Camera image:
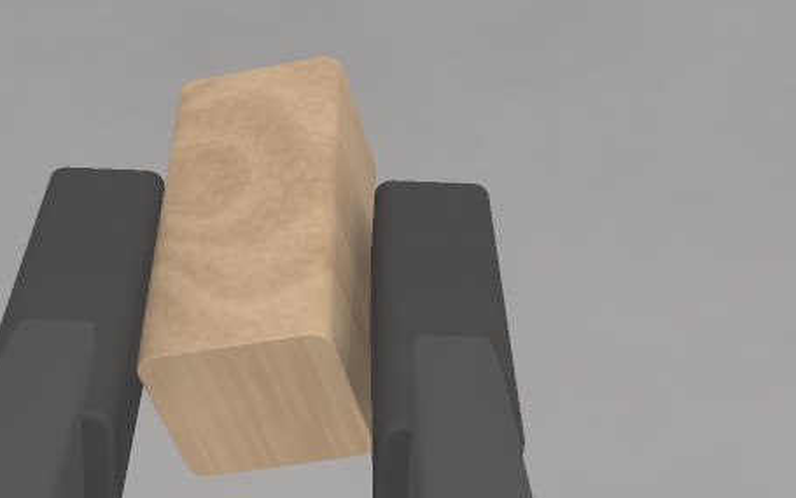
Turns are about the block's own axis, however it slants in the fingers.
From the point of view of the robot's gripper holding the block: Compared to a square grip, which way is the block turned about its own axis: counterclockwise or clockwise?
Counterclockwise
